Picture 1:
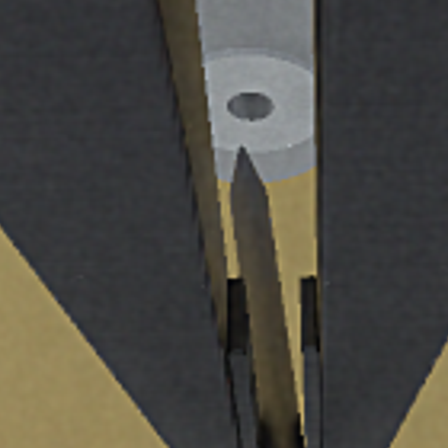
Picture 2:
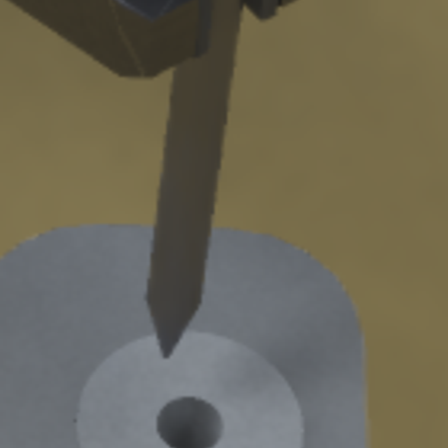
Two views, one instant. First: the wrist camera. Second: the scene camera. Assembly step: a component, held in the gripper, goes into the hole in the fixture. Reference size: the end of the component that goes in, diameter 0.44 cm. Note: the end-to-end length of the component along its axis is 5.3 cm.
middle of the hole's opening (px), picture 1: x=250, y=106
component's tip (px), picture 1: x=241, y=147
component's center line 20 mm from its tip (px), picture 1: x=262, y=295
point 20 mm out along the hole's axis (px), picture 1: x=254, y=262
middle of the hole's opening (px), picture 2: x=189, y=425
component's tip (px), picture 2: x=166, y=355
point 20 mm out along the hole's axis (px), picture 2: x=216, y=285
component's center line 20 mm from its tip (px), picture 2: x=190, y=172
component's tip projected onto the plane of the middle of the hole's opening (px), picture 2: x=157, y=404
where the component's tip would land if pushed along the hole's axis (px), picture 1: x=240, y=90
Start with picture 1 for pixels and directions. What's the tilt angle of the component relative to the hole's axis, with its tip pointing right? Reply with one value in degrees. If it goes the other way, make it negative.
-5
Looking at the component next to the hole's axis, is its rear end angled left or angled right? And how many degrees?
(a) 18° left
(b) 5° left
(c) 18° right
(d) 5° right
d
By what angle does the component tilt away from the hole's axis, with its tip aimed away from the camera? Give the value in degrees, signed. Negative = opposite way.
8
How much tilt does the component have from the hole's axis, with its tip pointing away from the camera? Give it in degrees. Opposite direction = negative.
8
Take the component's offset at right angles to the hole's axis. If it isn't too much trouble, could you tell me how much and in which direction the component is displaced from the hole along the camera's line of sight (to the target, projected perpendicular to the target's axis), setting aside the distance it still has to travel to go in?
3.0 mm toward the camera
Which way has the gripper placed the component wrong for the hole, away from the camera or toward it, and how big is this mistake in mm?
Toward the camera, 3.0 mm.
